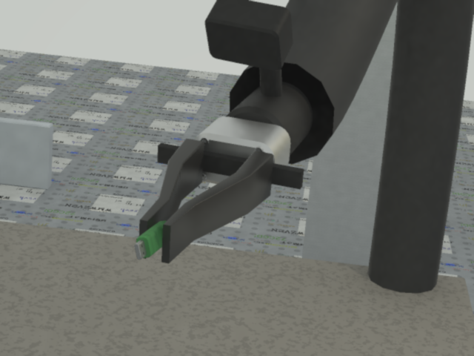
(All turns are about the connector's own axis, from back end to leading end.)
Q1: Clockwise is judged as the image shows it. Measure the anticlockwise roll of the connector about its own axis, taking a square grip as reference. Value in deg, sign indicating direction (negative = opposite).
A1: 17
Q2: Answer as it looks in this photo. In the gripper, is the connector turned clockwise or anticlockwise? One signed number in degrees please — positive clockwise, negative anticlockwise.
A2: -17
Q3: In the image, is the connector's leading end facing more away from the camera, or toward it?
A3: toward
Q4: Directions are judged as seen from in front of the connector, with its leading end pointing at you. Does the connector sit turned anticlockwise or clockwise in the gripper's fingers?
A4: anticlockwise
